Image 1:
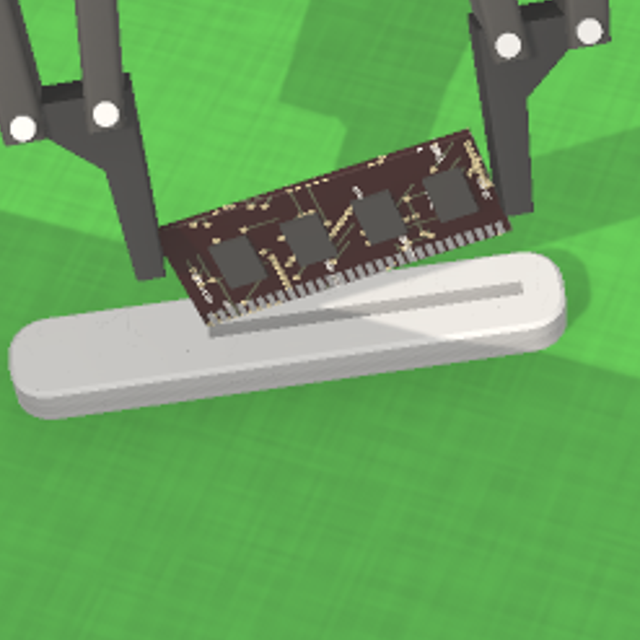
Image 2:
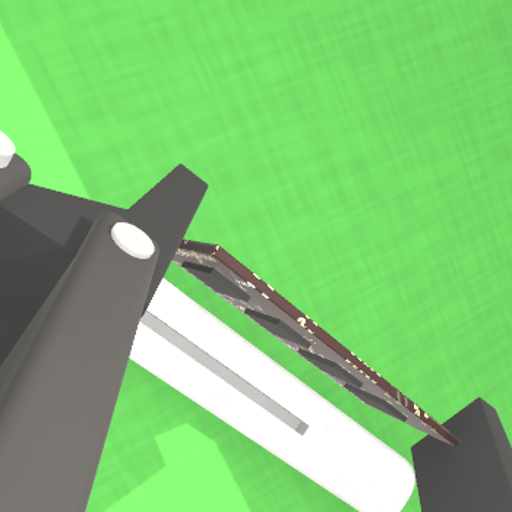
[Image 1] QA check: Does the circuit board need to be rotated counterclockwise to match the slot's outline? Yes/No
No
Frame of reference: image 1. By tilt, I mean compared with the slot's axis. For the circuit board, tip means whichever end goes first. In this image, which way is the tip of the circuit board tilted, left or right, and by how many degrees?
Right, 12 degrees
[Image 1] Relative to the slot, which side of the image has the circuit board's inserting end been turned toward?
Right
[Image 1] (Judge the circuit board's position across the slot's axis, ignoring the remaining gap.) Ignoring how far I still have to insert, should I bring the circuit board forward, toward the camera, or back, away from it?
I should bring it back.
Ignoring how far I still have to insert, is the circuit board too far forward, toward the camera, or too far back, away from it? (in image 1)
It's too far forward.
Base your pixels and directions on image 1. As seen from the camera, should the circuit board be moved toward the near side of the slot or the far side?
far
